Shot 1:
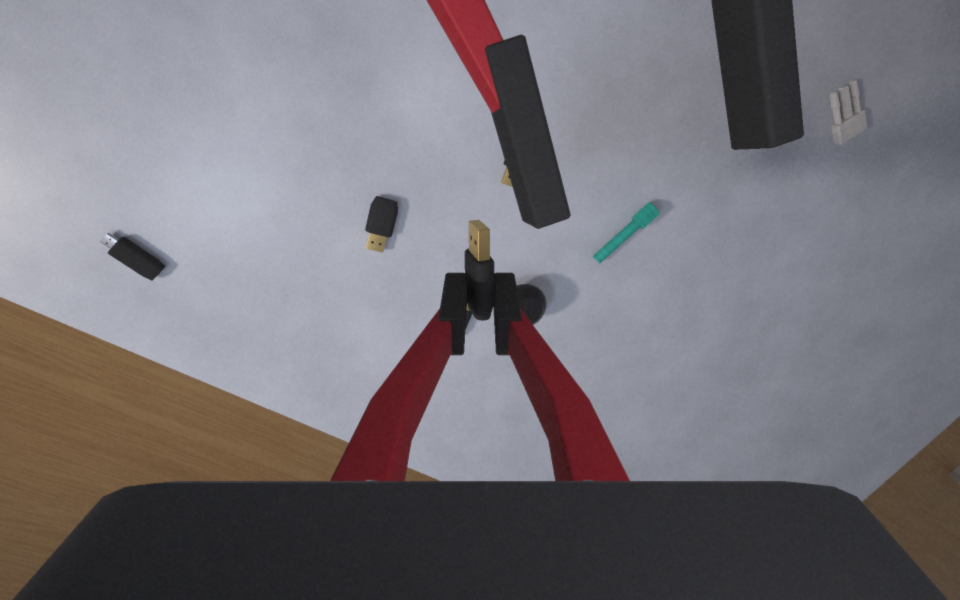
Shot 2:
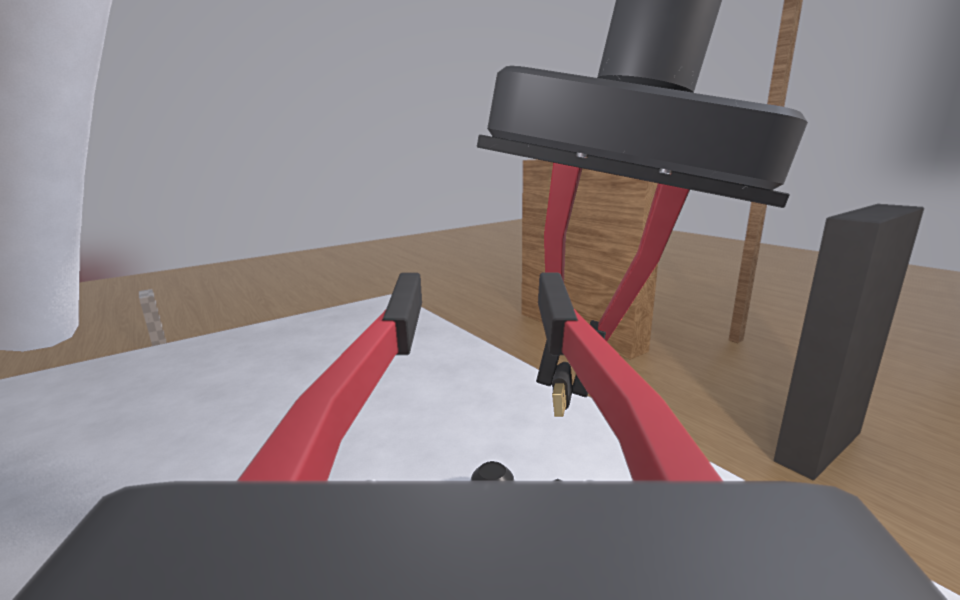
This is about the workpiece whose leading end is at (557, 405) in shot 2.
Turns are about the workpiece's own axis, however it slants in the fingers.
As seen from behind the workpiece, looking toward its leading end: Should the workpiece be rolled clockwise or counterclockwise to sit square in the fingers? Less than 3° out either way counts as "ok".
counterclockwise
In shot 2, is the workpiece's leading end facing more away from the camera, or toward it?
toward
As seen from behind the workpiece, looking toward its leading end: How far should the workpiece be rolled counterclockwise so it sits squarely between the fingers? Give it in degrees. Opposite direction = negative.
+19
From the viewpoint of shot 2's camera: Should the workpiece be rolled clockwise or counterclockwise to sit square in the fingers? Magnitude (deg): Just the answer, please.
clockwise, 19°
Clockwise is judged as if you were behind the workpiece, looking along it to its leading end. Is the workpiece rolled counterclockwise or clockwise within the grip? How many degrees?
clockwise, 19°
